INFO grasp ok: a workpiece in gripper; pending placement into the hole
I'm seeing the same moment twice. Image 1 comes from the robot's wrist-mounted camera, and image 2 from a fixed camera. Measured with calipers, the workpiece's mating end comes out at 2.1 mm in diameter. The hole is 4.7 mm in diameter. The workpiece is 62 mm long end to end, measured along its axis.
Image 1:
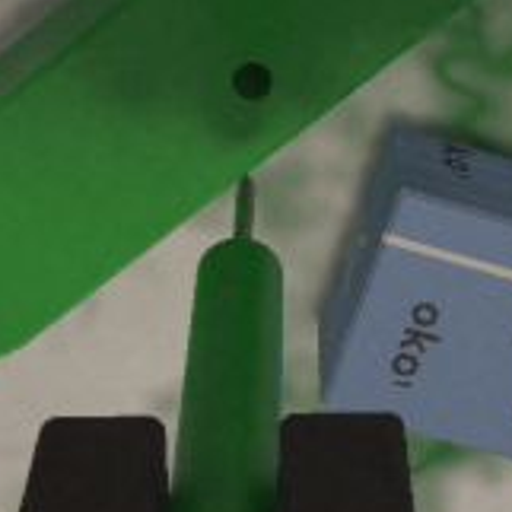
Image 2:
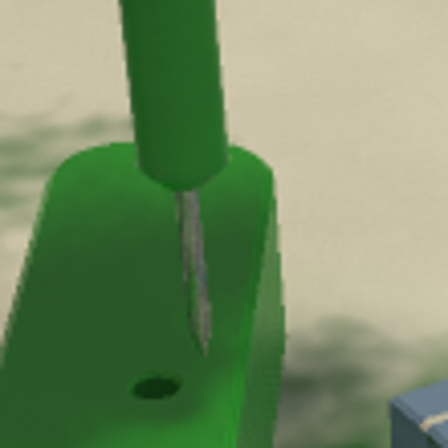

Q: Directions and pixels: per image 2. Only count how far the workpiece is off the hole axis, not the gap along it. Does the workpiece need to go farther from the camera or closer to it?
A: Farther from the camera, by 6.3 mm.

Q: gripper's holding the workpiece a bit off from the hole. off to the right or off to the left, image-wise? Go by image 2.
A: to the right

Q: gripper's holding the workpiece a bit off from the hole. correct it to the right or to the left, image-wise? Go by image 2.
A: to the left
